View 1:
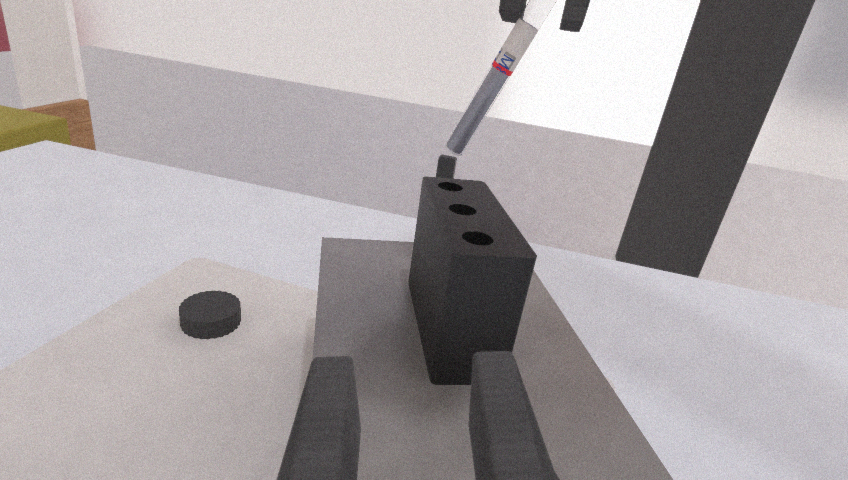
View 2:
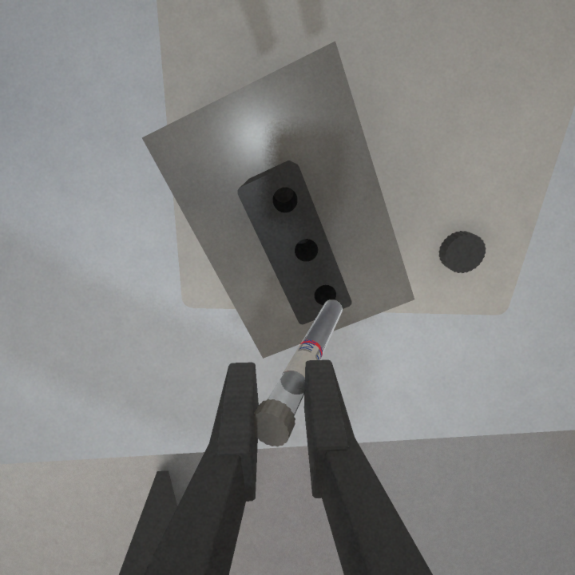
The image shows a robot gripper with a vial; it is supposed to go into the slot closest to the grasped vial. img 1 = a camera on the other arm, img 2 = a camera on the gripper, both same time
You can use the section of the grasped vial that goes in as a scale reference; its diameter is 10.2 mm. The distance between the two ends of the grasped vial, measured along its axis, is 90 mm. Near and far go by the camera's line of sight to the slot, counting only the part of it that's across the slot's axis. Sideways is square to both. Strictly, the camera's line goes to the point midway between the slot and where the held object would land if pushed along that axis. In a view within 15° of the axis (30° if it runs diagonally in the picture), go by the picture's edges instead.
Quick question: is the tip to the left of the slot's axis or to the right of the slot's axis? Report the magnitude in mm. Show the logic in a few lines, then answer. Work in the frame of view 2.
Tip at (333, 307), slot at (325, 295)
Gap along the axis ≈ 19.1 mm
Pushed straight in, it lands at (328, 293)
Its miss has a component of 3.1 px right
Scale that way ≈ 1.7 px/mm
Offset = 3.1 / 1.7 = 1.8 mm
Final answer: Right, 1.8 mm

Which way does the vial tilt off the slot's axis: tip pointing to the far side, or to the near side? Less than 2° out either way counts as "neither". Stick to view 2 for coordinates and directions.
Far side

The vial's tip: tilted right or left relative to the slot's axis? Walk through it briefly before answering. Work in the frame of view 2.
Tip at (333, 307)
50 mm back along its center line: (306, 357)
If it were straight, that would be at (354, 362)
The difference has a component of 42.8 px left
At about 2.5 px/mm, that's 42.8 / 2.5 = 17.1 mm
Its back end leans asin(17.1 / 50) = 20° that way, so its tip points right
Final answer: Right
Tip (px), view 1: (452, 150)
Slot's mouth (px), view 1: (450, 186)
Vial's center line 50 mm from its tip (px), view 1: (507, 58)
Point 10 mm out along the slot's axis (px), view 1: (453, 168)
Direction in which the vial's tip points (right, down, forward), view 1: [-0.47, 0.74, 0.47]
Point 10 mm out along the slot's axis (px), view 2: (327, 302)
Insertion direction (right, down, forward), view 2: [-0.04, -0.38, 0.93]
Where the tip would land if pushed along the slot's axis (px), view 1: (446, 186)
